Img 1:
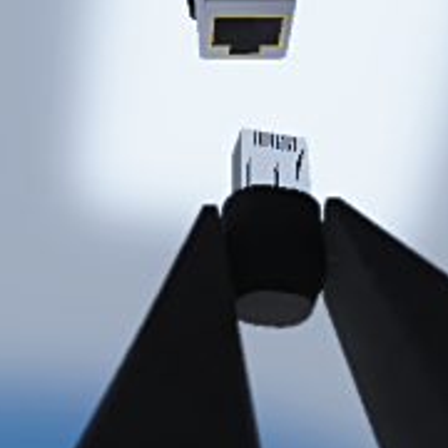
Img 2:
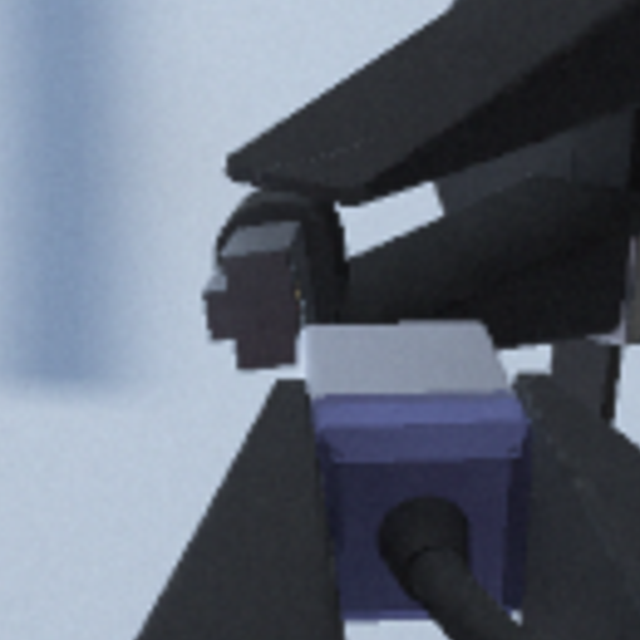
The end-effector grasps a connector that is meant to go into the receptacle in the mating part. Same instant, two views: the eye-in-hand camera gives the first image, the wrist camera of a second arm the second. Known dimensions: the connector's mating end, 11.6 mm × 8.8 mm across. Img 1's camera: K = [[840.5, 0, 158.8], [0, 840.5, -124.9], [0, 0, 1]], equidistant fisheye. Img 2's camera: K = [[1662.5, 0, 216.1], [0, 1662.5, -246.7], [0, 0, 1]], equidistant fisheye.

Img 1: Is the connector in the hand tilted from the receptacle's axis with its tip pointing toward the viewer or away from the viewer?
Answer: Away

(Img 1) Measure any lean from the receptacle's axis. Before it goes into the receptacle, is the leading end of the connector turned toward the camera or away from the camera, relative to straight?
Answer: away

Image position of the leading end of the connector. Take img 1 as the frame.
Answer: [269, 145]

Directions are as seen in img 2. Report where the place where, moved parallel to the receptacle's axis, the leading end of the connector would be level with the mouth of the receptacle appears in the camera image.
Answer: [268, 379]

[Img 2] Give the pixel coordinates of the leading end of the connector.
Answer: [263, 311]

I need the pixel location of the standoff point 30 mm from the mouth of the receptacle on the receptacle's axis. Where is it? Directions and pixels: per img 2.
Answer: [360, 299]

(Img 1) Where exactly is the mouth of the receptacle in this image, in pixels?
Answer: [247, 31]

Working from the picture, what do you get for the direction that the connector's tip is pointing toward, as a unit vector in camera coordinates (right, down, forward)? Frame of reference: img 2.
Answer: [-0.13, -0.11, -0.99]

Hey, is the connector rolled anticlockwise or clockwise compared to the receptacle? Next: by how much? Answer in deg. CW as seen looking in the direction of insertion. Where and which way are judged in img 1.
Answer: 9° clockwise

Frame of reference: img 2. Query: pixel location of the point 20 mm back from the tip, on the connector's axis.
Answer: [281, 268]

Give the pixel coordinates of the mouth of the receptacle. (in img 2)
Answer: [390, 411]

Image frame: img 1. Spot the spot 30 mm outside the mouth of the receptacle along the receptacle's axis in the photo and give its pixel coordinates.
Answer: [266, 168]

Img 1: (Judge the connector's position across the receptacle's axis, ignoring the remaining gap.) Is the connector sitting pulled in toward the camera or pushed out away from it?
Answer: Pushed out away from the camera, 10.7 mm.

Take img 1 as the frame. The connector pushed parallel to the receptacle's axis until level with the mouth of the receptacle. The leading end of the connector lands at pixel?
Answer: [258, 70]

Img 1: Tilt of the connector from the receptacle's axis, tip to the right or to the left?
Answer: Right

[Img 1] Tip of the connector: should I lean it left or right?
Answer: Left.

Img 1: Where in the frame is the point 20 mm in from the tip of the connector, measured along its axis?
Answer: [271, 234]

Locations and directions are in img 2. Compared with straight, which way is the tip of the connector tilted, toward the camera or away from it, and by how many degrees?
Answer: Toward the camera, 7°

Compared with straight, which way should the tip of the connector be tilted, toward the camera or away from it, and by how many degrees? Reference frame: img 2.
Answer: Away from the camera, 7°

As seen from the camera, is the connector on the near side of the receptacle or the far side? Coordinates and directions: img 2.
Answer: near
